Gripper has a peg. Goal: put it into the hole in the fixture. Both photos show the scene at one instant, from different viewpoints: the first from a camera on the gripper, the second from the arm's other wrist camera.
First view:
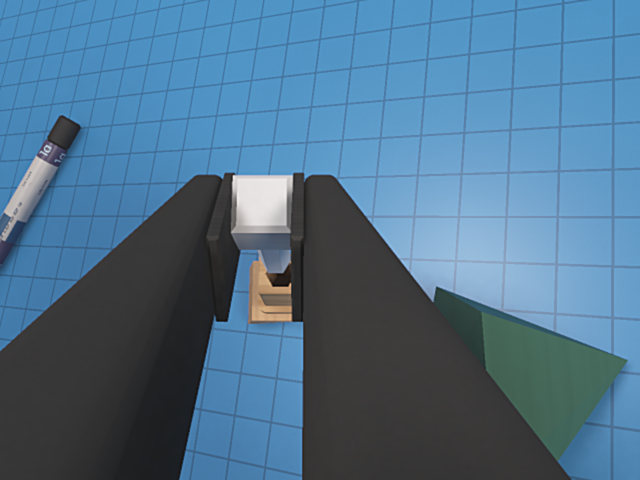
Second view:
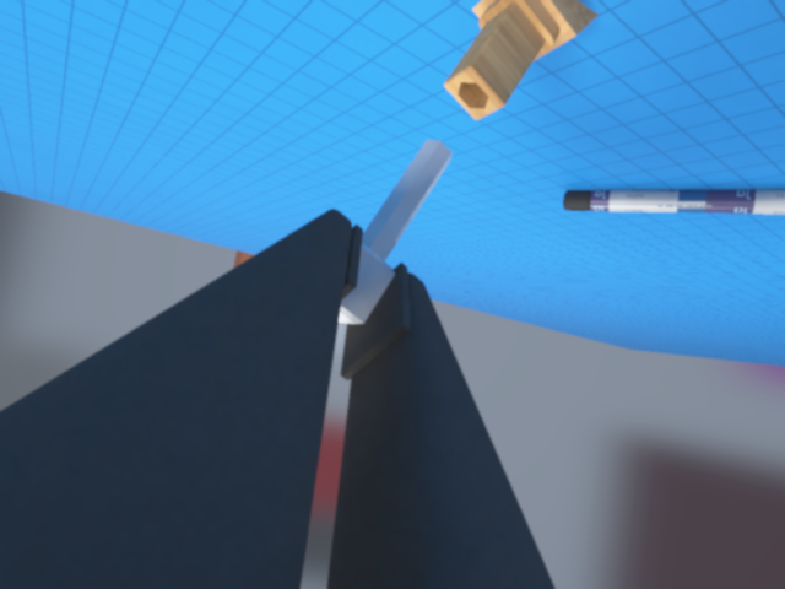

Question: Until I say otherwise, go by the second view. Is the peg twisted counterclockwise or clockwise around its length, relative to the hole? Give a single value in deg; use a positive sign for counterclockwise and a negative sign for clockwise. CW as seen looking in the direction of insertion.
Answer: 0
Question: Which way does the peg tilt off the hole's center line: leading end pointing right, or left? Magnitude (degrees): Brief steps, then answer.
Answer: Leading end at [438, 150]
30 mm back along its center line: [370, 252]
If it were straight, that would be at [370, 252]
The difference has a component of 0.1 px right
At about 4.67 px/mm, that's 0.1 / 4.67 = 0.0 mm
Its rear end leans asin(0.0 / 30) = 0° that way
Answer: 0°
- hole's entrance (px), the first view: [280, 273]
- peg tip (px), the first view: [275, 260]
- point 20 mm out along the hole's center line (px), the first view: [277, 257]
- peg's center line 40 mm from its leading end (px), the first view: [264, 211]
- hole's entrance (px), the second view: [472, 95]
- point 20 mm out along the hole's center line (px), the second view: [432, 156]
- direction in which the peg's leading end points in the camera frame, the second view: [0.51, -0.81, 0.28]
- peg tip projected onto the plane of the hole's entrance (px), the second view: [474, 96]
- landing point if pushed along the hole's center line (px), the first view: [279, 274]
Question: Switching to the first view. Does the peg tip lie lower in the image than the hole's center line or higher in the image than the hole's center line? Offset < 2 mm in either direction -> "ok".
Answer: ok
